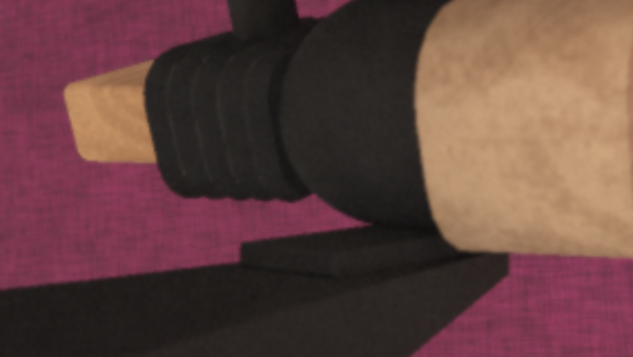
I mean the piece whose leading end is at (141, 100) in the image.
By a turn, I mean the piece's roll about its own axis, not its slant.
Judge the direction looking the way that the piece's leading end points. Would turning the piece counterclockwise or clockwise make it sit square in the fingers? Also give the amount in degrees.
Clockwise, 17°
